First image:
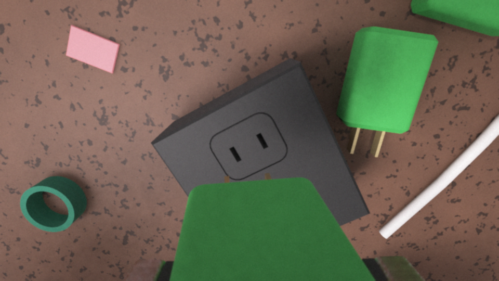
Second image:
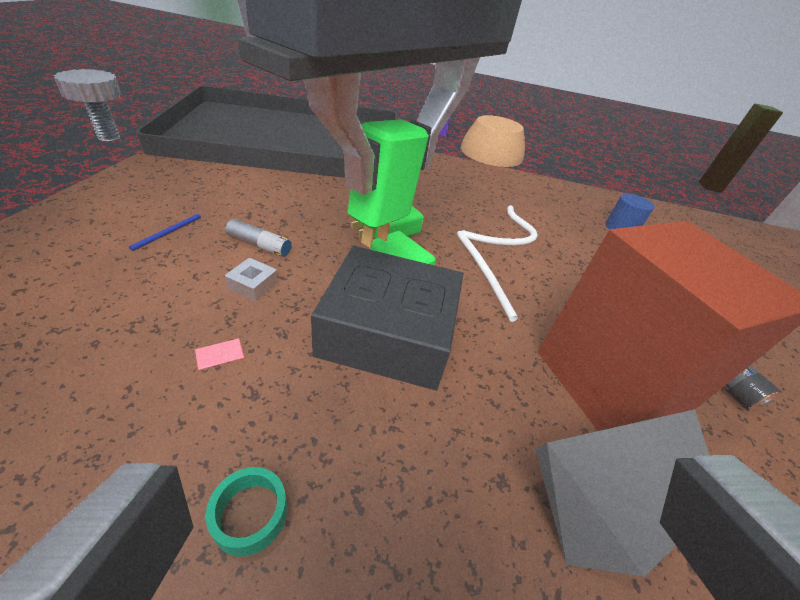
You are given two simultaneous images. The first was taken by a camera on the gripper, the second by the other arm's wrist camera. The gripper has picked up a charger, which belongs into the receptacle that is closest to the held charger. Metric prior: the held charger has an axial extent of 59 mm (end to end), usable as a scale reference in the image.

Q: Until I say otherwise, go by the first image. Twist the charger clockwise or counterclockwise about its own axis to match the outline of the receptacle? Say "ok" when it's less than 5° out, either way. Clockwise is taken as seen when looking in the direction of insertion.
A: counterclockwise
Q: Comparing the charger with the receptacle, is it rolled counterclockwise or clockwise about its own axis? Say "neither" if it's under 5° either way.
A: clockwise
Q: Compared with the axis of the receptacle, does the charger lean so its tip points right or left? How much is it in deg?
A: 7° left
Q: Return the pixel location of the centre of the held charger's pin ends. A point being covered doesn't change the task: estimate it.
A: (247, 183)
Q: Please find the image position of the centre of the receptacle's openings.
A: (248, 147)
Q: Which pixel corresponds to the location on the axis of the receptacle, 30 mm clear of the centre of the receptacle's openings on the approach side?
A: (246, 181)
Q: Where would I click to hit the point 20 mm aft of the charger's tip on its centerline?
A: (254, 220)
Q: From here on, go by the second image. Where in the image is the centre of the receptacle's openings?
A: (368, 282)
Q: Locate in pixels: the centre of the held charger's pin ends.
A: (374, 242)
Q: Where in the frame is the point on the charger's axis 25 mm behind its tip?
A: (382, 198)
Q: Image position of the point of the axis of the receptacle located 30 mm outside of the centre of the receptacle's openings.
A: (372, 240)
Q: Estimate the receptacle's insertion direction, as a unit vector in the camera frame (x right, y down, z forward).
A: [-0.13, 0.73, 0.67]
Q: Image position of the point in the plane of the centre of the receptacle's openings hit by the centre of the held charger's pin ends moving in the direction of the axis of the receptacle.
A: (369, 283)
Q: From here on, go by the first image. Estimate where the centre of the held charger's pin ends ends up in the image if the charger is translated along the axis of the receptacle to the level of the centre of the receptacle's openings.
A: (249, 150)
